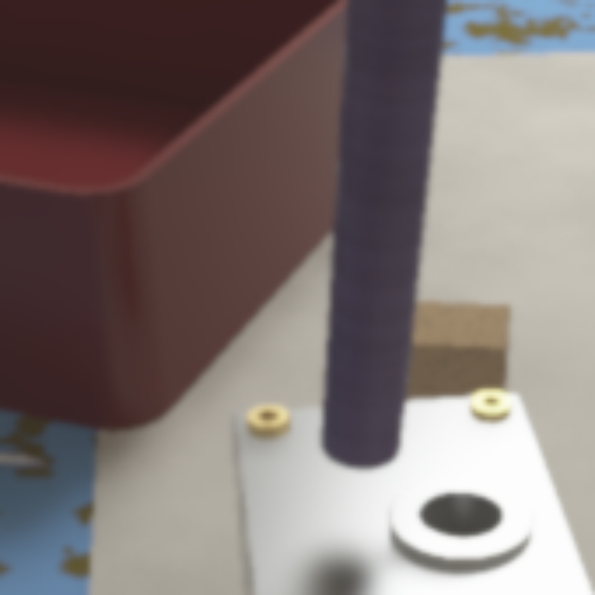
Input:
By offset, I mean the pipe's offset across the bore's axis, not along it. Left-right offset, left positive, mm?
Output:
13.7 mm
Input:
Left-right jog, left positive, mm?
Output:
-13.7 mm
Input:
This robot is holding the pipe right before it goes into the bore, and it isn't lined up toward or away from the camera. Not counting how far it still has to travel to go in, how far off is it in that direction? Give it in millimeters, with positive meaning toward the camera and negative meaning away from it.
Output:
-4.2 mm
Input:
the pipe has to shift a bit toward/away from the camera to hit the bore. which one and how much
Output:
toward, 4.2 mm
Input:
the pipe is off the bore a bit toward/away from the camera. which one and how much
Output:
away, 4.2 mm
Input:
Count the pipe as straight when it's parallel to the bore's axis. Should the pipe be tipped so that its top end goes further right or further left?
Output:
left
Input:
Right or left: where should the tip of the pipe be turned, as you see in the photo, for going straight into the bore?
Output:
right
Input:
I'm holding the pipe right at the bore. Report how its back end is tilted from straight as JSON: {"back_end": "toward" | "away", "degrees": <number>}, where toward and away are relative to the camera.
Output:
{"back_end": "toward", "degrees": 6}
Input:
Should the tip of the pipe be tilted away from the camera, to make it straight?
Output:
No
